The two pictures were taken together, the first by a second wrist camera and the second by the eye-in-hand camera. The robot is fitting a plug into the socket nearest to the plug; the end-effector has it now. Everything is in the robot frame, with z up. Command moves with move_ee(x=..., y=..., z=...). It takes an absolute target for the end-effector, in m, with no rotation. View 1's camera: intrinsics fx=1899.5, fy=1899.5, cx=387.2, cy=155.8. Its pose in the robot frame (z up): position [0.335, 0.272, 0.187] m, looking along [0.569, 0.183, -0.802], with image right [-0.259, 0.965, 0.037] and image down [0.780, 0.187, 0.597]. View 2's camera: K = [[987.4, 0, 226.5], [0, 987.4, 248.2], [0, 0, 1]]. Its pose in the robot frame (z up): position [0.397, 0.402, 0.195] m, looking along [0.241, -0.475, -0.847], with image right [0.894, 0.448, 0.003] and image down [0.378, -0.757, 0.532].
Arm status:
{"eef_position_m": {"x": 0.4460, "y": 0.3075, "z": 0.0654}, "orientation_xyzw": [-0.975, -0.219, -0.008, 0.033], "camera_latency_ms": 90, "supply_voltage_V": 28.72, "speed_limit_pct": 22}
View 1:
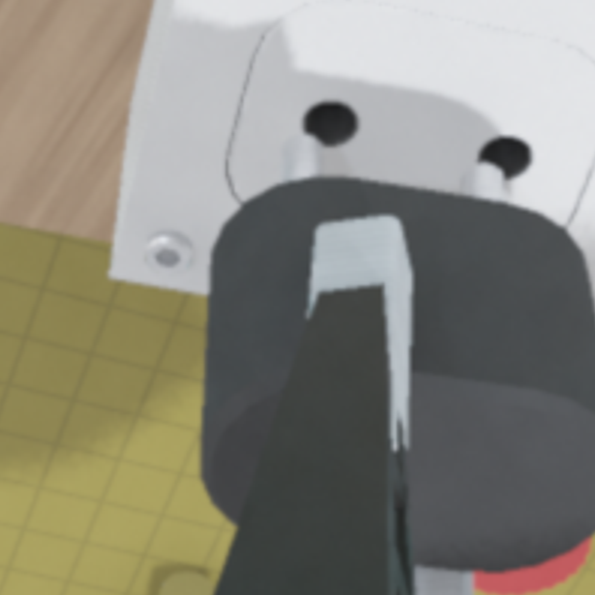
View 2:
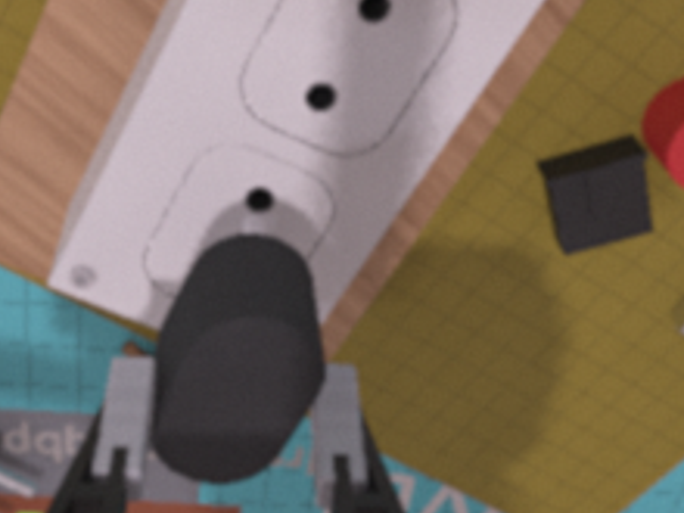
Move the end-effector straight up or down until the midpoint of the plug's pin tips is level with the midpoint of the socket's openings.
move_ee(x=0.4460, y=0.3075, z=0.0608)

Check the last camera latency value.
90 ms
